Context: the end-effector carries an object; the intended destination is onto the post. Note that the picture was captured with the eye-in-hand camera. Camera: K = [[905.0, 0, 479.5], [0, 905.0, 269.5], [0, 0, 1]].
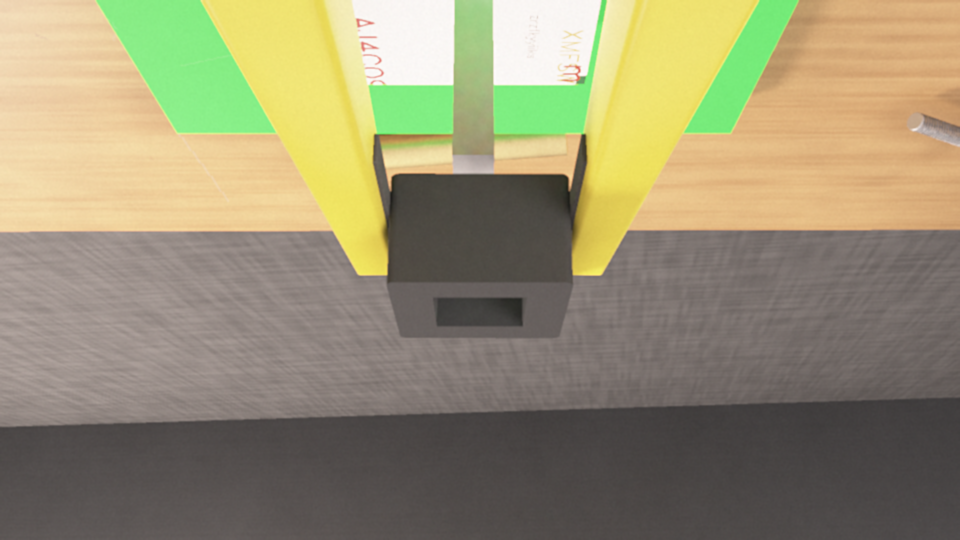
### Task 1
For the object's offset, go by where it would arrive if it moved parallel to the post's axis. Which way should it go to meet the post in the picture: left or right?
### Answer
Left
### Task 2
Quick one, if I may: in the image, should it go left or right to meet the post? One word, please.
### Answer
left
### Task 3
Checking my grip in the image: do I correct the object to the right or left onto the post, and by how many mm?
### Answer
Left, 1 mm
